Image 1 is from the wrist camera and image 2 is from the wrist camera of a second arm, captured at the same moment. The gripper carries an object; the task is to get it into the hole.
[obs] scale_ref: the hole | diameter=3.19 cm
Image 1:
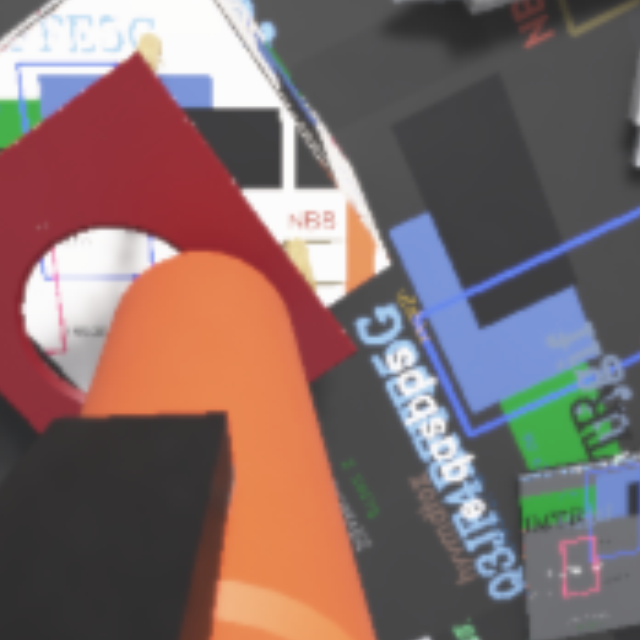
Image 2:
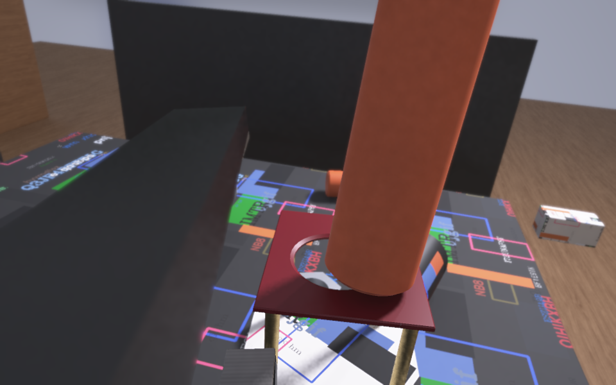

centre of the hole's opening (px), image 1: x=118, y=320
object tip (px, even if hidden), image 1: x=202, y=339
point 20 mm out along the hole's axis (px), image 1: x=108, y=369
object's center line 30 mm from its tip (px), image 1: x=201, y=392
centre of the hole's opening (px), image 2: x=336, y=259
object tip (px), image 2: x=367, y=272
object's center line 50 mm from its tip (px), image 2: x=404, y=130
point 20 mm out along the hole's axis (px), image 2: x=342, y=212
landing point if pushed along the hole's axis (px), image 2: x=366, y=279
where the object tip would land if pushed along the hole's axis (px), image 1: x=203, y=331

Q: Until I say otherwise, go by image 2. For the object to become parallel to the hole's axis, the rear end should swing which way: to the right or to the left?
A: left

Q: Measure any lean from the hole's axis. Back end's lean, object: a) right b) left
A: a

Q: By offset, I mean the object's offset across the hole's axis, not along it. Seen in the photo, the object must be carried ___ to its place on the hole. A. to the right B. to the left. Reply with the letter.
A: B

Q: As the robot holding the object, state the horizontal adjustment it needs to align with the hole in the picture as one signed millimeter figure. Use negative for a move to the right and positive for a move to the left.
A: +11.5 mm

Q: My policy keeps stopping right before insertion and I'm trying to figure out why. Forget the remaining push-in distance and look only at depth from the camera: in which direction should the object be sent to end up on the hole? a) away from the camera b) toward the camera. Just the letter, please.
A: a

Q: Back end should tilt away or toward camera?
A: toward
